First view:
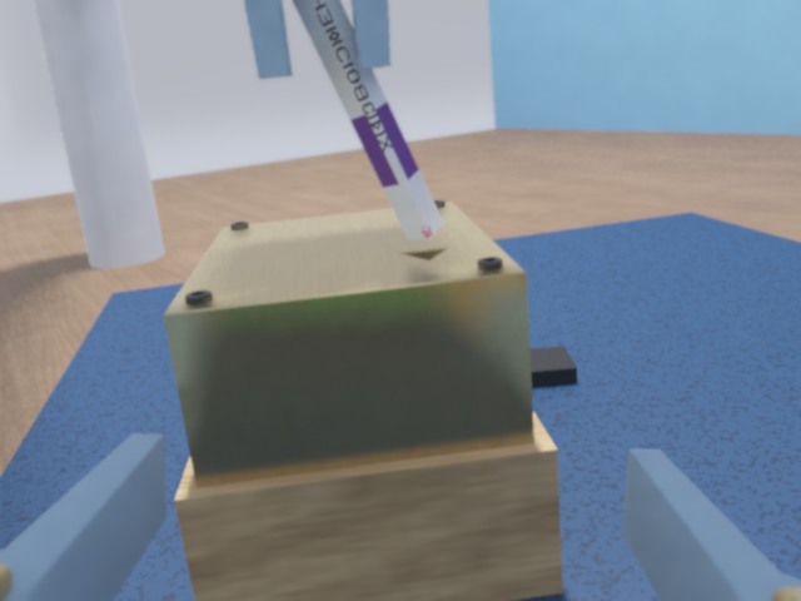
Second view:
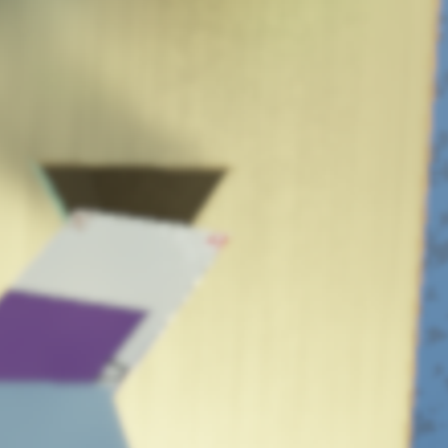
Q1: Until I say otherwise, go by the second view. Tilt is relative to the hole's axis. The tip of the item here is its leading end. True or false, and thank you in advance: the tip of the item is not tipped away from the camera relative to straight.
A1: False
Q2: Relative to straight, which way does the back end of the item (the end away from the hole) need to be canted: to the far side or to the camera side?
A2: Far side
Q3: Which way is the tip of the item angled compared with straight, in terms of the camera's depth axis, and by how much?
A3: Away from the camera, 6°
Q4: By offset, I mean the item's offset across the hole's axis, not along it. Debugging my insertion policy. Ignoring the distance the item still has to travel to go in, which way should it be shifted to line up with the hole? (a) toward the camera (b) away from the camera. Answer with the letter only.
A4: a
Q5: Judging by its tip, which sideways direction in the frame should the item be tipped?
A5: Left
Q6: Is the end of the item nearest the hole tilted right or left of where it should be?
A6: right
